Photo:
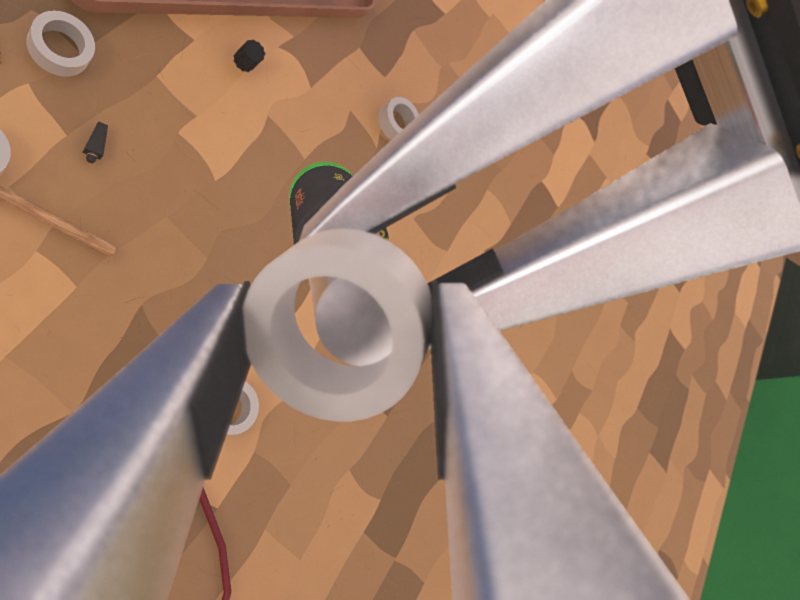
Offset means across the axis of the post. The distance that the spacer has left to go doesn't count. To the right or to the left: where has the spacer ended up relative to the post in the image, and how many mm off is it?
To the left, 3 mm

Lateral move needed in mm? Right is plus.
3 mm

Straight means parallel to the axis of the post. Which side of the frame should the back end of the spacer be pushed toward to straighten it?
Right

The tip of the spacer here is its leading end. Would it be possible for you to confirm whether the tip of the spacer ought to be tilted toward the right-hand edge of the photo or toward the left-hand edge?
It ought to be tilted toward the left-hand edge.

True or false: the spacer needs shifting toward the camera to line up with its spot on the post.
False
